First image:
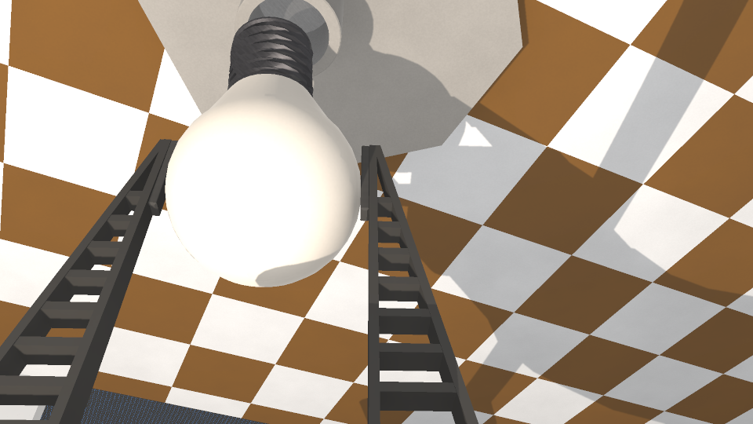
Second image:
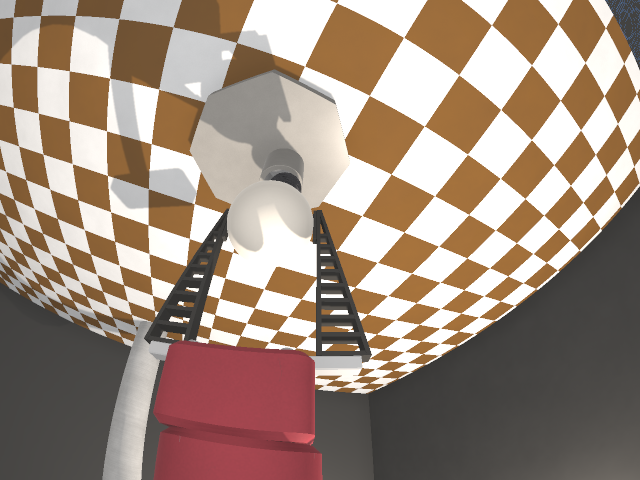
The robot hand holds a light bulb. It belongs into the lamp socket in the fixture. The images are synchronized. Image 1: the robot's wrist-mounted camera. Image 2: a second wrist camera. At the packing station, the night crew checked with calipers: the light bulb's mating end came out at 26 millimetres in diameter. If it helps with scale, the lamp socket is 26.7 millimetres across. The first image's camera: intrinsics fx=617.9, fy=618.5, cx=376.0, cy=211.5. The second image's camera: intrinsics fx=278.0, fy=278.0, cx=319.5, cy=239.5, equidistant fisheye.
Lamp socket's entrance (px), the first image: (288, 35)
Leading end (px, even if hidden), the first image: (272, 47)
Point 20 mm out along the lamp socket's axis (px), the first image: (281, 67)
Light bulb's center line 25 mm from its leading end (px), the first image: (270, 104)
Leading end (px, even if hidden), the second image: (285, 187)
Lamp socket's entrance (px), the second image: (280, 184)
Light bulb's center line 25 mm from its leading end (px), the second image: (279, 200)
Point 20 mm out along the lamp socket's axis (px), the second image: (277, 198)
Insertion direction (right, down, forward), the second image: [-0.01, -0.70, 0.72]
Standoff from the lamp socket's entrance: 6.2 mm
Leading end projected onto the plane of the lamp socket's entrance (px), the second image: (286, 183)
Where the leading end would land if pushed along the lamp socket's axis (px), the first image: (274, 37)

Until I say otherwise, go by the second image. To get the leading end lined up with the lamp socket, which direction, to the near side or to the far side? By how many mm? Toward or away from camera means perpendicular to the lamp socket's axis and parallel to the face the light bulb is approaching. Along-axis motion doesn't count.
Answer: 1.9 mm to the far side

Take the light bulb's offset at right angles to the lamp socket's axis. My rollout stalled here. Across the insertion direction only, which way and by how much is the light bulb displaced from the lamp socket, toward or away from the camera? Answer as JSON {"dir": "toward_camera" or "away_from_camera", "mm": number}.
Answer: {"dir": "toward_camera", "mm": 1.9}

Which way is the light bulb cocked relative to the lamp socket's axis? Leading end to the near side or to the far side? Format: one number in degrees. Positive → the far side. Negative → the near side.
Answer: 10.4

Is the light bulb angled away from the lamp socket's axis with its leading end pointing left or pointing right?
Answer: Right

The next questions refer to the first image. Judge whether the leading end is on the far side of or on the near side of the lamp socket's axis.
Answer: Far side

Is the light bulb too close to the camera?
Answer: No.
